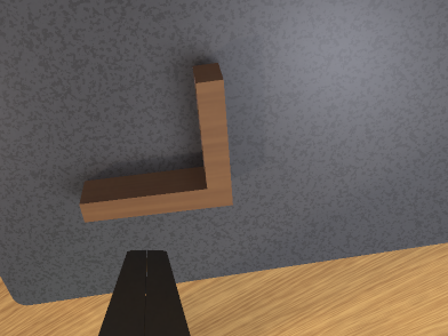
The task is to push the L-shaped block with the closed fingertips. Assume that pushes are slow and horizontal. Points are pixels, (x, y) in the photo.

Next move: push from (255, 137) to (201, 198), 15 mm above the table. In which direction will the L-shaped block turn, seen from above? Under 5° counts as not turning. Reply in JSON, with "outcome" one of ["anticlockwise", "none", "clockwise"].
{"outcome": "clockwise"}
